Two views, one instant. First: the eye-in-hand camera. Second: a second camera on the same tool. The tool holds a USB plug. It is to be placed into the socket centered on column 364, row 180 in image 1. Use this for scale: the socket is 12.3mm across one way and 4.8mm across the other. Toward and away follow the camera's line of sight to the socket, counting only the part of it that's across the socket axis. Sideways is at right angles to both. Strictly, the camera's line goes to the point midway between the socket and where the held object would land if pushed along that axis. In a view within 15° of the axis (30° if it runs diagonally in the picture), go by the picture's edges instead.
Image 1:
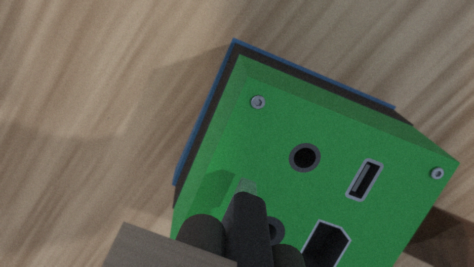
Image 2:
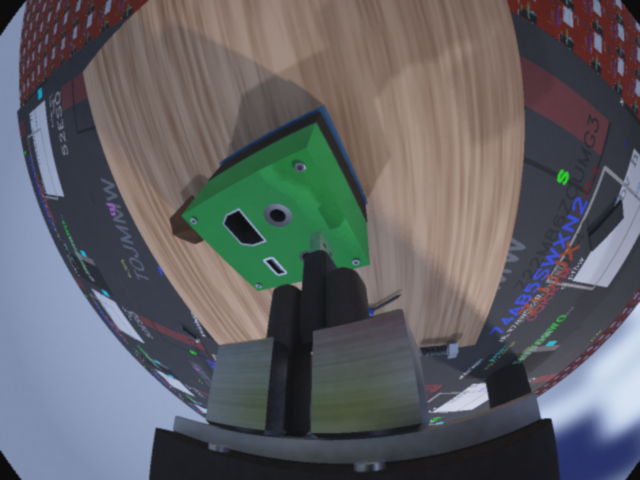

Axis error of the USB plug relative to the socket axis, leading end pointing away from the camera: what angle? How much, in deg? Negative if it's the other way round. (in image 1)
4
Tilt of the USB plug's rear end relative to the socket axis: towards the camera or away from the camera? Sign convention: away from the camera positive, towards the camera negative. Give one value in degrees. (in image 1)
-4
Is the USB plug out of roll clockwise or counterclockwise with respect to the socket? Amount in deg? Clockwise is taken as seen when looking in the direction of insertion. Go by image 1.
0 deg
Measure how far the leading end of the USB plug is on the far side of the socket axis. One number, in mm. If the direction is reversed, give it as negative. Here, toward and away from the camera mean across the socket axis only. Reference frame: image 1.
-16
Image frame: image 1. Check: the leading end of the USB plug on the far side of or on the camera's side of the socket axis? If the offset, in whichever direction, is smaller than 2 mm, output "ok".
camera's side
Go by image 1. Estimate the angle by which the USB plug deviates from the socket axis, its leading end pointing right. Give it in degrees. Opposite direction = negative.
2
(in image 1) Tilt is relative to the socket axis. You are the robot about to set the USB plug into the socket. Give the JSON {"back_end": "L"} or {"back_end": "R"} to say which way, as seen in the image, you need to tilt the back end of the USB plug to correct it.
{"back_end": "R"}
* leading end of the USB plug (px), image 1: [240, 197]
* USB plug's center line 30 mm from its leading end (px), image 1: [241, 261]
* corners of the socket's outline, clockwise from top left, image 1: [367, 160], [380, 166], [361, 199], [348, 194]
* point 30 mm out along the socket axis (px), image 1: [406, 238]
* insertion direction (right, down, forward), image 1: [-0.06, -0.36, 0.93]
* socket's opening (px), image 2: [275, 266]
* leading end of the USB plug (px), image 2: [322, 241]
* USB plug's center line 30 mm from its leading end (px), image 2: [322, 306]
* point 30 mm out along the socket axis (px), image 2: [262, 316]
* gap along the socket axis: 9 mm
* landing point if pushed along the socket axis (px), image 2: [324, 227]
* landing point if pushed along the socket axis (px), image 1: [238, 182]
